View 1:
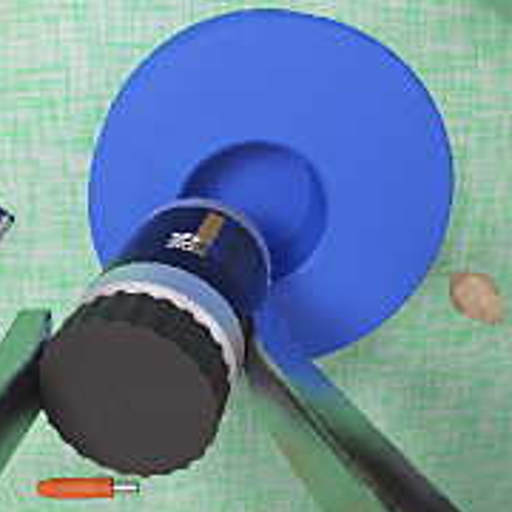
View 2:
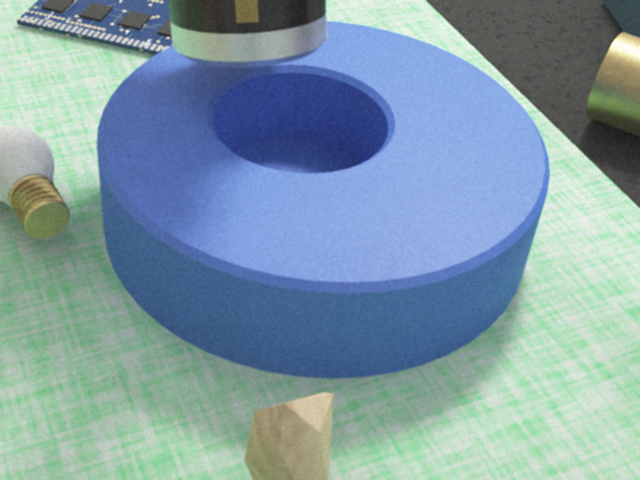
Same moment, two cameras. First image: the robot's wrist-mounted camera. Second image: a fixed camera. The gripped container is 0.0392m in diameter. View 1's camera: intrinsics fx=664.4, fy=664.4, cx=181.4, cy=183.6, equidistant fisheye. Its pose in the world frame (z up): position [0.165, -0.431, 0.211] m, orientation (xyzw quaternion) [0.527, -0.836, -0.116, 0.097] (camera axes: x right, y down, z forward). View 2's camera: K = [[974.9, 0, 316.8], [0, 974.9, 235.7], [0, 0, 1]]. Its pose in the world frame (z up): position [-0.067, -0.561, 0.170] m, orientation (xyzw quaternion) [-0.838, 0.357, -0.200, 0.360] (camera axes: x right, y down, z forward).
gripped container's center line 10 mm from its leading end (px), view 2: [248, 8]
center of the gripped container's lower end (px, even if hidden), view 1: [202, 262]
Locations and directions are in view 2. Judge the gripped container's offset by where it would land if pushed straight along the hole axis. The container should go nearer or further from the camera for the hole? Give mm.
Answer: Nearer, 11.6 mm.
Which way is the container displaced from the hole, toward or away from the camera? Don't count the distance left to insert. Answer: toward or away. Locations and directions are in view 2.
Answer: away
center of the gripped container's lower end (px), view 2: [250, 47]
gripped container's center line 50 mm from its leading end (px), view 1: [151, 353]
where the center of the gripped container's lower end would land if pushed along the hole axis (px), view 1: [199, 246]
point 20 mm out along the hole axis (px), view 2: [306, 46]
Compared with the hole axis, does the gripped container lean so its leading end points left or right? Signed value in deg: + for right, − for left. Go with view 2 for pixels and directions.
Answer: 6
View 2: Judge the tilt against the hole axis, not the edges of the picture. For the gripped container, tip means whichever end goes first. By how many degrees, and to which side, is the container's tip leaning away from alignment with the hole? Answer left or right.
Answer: 6 degrees, right
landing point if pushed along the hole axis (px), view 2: [249, 86]
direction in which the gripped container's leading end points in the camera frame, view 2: [0.04, 0.90, 0.44]
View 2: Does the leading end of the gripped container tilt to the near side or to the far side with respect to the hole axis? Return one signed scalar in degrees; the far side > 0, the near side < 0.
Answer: -15
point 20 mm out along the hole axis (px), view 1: [265, 245]
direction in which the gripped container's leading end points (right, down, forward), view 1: [0.25, -0.29, 0.93]
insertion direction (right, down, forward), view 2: [-0.08, 0.75, 0.66]
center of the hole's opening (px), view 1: [254, 219]
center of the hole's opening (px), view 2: [301, 115]
